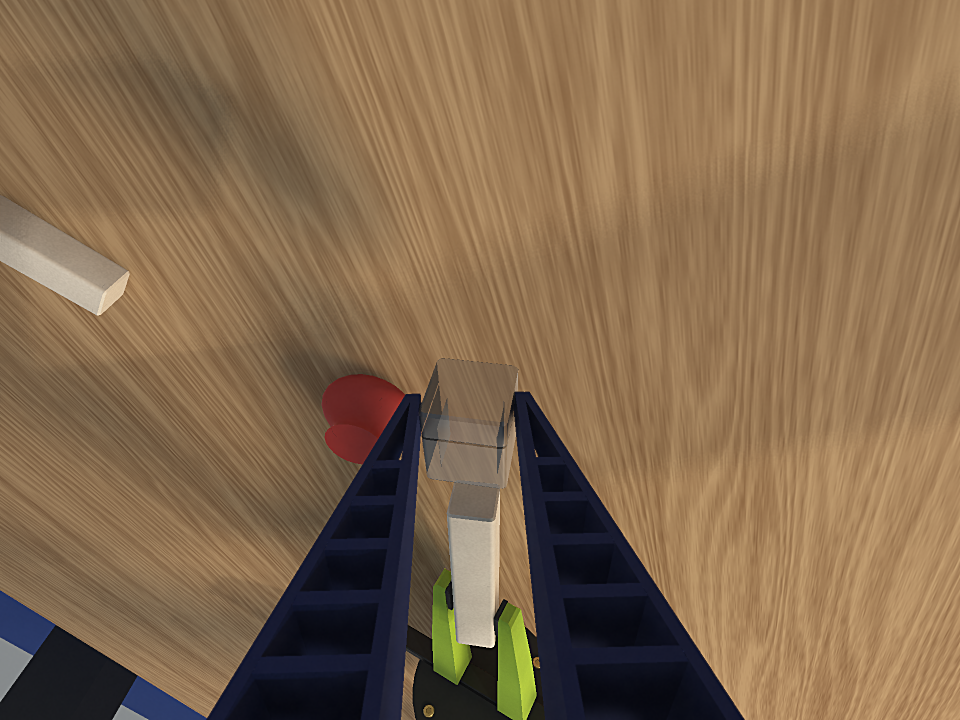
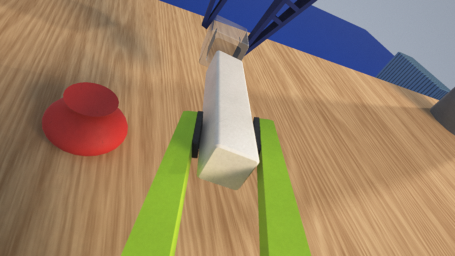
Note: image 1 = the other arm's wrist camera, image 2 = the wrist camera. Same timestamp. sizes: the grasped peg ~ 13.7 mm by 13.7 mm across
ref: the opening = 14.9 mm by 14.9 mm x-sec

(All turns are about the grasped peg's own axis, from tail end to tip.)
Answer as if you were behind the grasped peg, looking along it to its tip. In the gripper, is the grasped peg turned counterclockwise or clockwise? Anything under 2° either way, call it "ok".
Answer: Clockwise
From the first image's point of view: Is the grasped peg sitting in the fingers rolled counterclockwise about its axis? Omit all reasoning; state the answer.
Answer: Yes
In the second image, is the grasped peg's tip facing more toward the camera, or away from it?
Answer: Away
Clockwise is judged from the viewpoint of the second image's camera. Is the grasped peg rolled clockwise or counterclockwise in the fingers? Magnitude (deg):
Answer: Clockwise, 21°
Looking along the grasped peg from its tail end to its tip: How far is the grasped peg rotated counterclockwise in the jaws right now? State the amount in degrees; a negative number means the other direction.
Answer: -21
